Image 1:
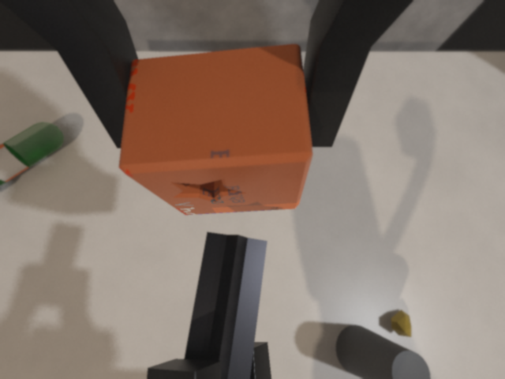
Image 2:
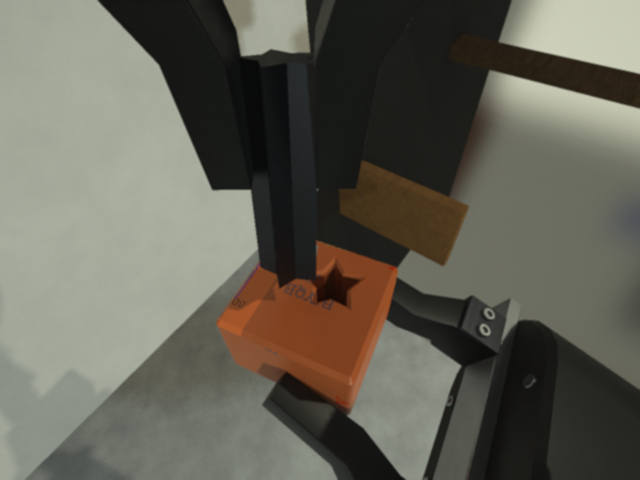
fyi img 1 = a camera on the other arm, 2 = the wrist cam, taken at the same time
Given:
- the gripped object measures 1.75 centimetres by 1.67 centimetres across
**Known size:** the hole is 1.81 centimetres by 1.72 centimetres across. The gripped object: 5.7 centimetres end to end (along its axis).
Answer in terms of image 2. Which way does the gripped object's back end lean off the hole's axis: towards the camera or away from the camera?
Away
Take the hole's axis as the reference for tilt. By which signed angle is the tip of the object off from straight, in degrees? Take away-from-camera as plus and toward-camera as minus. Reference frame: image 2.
-11°
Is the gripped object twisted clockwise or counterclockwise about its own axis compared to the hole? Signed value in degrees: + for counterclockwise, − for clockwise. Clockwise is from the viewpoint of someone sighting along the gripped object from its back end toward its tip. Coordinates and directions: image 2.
25
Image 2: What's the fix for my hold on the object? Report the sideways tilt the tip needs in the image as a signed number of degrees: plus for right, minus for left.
3°
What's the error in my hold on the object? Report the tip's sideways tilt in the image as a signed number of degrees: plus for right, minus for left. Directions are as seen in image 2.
-3°
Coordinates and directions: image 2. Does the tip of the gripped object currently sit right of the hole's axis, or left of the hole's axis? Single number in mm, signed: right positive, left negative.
-12
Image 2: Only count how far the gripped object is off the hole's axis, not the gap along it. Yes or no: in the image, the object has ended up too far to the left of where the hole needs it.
Yes
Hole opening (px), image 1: [206, 191]
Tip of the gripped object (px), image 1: [236, 237]
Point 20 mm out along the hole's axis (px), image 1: [205, 267]
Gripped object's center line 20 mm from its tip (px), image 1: [225, 308]
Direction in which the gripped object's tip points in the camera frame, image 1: [0.14, -0.96, 0.24]
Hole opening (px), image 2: [332, 283]
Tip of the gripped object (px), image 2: [291, 267]
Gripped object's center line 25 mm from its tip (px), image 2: [287, 194]
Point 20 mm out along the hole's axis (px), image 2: [332, 243]
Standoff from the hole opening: 11 mm
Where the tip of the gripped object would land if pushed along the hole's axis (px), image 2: [294, 288]
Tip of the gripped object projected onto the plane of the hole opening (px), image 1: [236, 200]
